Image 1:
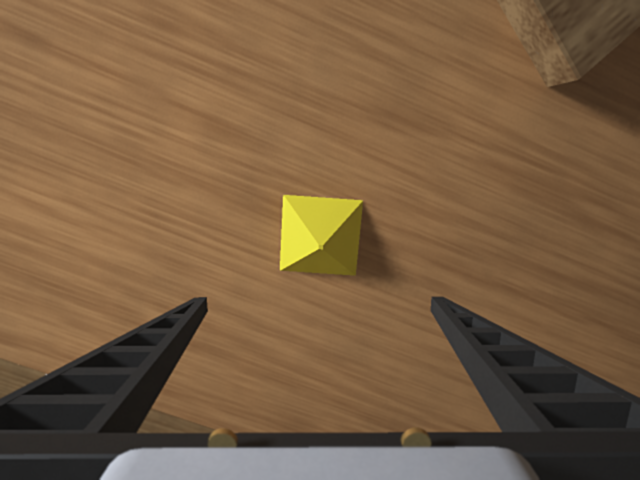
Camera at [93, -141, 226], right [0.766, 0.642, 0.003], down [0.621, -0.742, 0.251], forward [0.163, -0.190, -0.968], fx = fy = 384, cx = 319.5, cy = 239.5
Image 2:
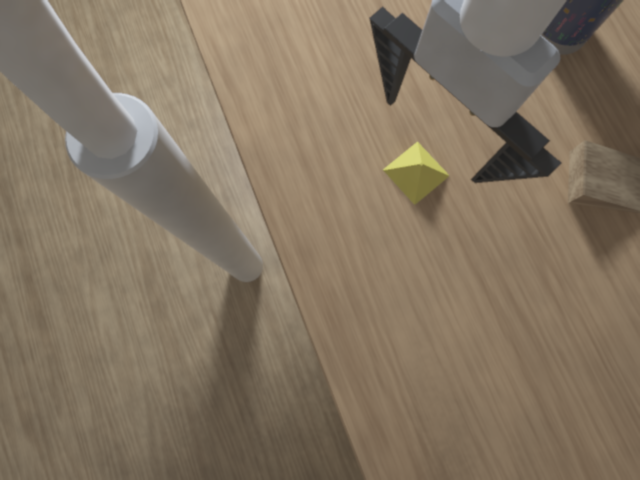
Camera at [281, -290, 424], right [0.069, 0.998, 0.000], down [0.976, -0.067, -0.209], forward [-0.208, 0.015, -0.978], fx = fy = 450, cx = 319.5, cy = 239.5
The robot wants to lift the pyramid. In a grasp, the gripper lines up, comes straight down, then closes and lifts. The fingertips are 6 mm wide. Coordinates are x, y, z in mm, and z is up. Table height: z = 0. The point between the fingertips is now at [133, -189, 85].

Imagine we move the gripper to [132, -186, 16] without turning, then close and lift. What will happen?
It slips out of the fingers as they lift.

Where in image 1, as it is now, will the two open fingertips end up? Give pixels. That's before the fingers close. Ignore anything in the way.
[244, 248] and [399, 248]

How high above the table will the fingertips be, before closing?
16 mm

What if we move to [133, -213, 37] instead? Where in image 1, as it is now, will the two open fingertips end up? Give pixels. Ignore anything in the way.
[206, 298] and [373, 298]

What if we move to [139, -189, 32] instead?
[244, 269] and [410, 269]
